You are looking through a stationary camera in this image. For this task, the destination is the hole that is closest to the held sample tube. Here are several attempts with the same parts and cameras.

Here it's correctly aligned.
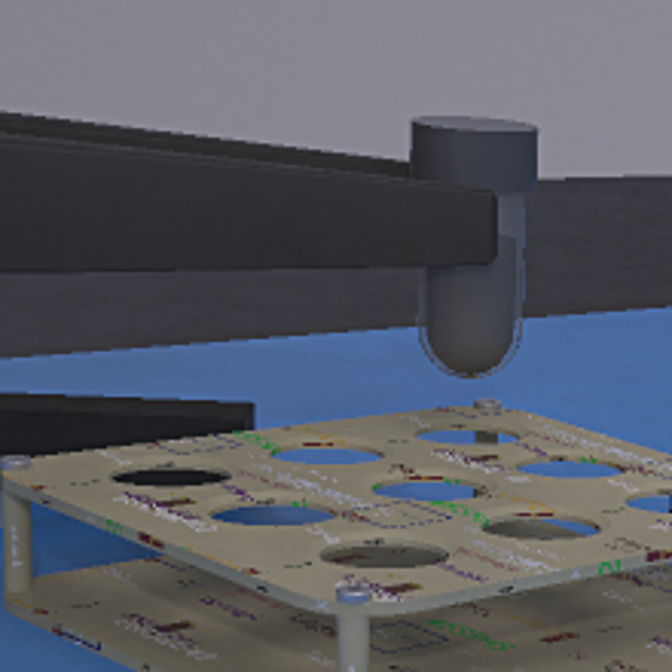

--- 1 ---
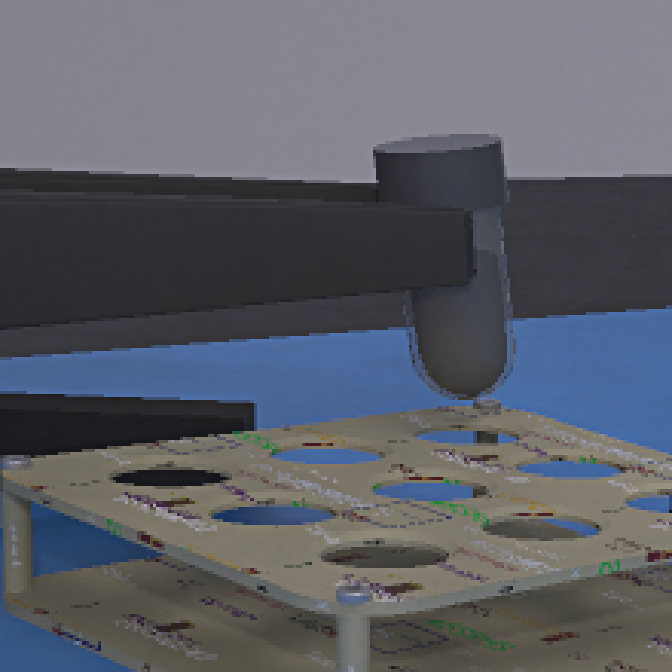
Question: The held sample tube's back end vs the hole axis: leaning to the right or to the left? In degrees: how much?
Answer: Left, 8°
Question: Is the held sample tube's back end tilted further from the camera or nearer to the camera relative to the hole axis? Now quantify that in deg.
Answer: 0°
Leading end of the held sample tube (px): (469, 397)

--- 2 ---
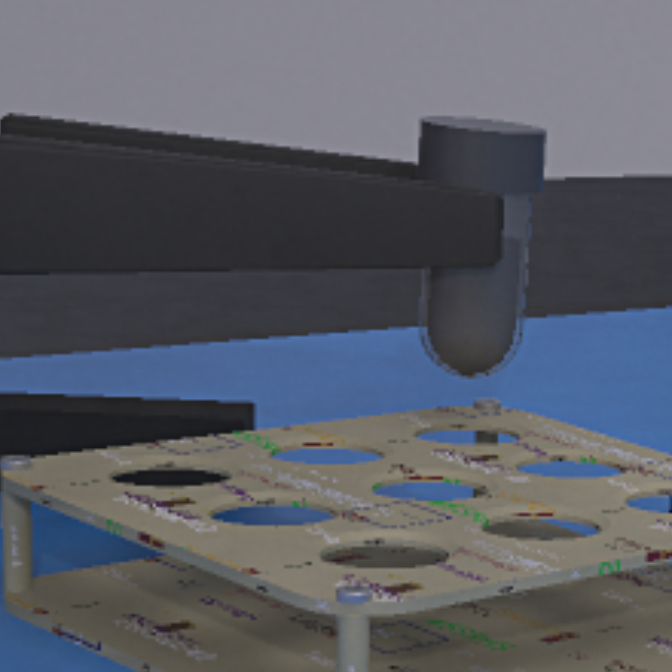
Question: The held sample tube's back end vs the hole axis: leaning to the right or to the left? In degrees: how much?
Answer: Right, 2°
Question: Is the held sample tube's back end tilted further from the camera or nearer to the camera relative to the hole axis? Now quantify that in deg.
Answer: Further, 1°
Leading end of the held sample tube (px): (468, 376)

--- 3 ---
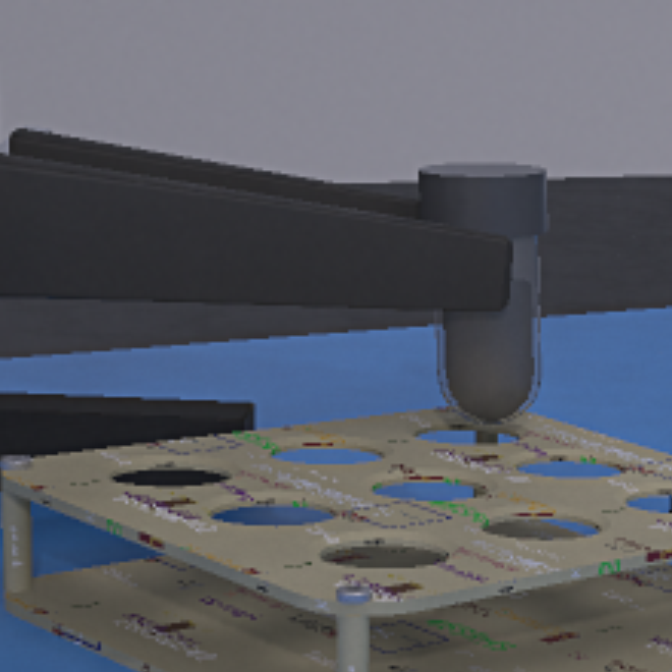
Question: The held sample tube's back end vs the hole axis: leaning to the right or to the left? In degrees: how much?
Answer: Left, 3°
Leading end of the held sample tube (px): (491, 423)

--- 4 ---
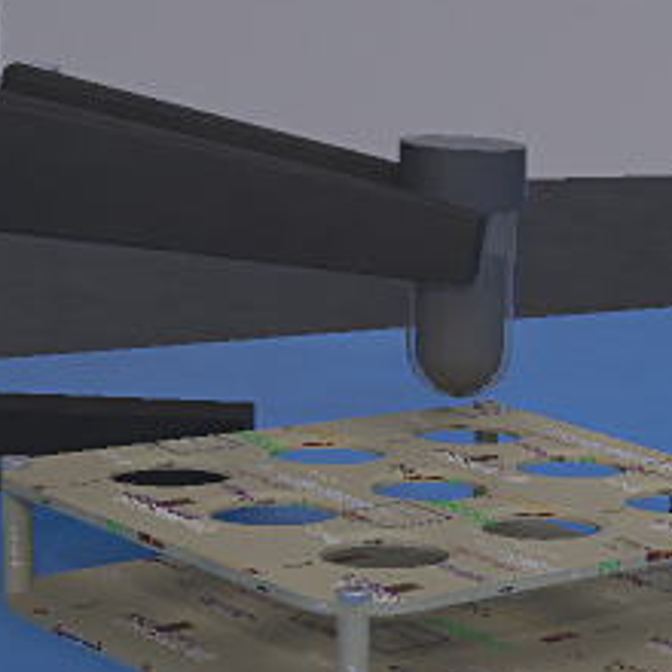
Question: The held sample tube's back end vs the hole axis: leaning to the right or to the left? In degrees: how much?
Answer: 0°
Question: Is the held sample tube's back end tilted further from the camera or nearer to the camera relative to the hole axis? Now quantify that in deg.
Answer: 0°
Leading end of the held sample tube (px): (458, 396)

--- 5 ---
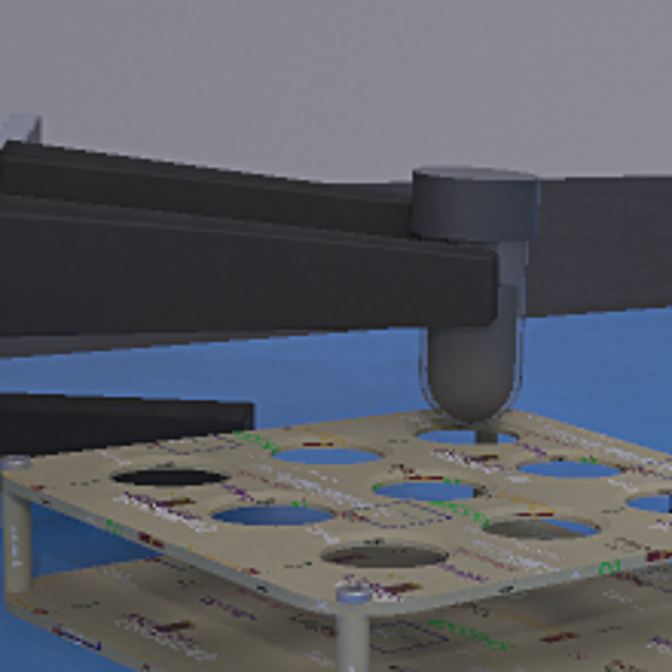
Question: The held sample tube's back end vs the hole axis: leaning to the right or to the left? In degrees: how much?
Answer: 0°
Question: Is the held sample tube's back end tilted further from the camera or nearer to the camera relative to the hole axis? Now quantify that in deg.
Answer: Further, 2°
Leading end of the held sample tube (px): (469, 424)

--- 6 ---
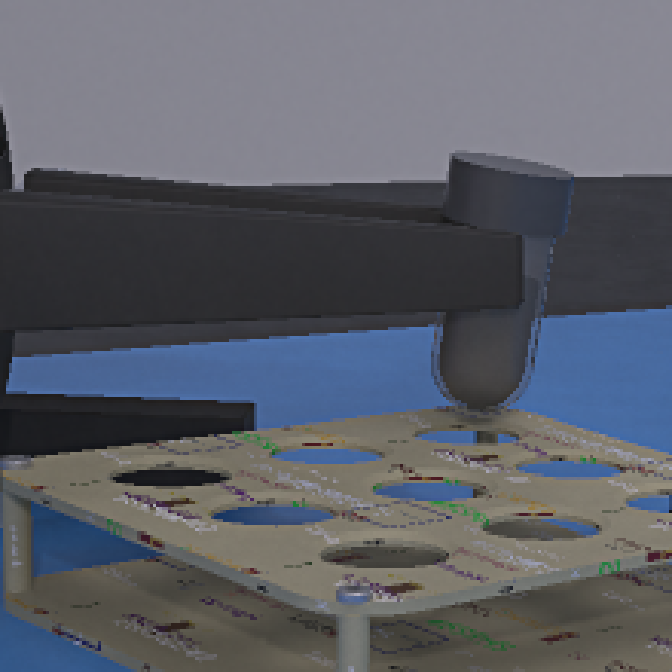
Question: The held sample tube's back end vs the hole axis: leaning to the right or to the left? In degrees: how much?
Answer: Right, 7°
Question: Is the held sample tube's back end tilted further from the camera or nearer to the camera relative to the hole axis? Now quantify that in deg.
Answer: 0°
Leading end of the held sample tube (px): (474, 410)

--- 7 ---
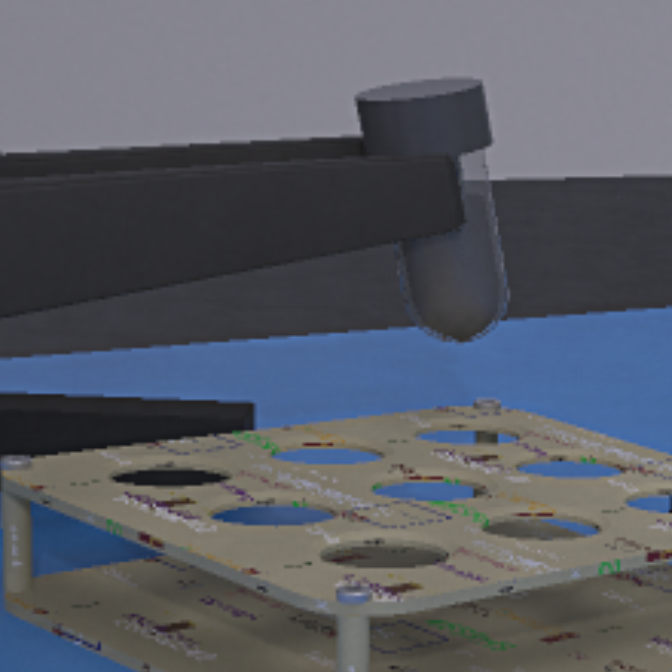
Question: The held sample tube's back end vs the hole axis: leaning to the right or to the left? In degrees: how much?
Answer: Left, 11°
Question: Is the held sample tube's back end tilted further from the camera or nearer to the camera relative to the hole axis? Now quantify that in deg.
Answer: Nearer, 2°
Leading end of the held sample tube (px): (464, 340)
